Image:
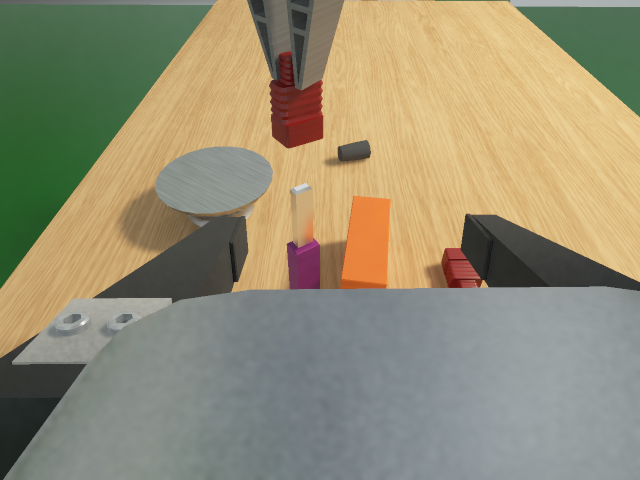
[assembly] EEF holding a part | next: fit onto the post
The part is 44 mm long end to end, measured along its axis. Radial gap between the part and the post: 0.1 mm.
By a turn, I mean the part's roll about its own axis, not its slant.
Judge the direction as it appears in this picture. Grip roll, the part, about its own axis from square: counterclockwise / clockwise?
clockwise

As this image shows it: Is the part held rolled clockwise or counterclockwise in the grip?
clockwise

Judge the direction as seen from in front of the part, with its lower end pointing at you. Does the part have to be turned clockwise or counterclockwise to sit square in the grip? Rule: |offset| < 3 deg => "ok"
clockwise
